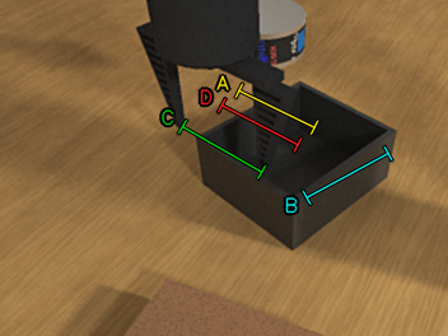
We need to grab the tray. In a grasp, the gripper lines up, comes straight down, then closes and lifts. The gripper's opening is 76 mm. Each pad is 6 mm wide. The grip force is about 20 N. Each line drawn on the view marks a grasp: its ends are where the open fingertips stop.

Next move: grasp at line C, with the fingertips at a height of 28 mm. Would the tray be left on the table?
No
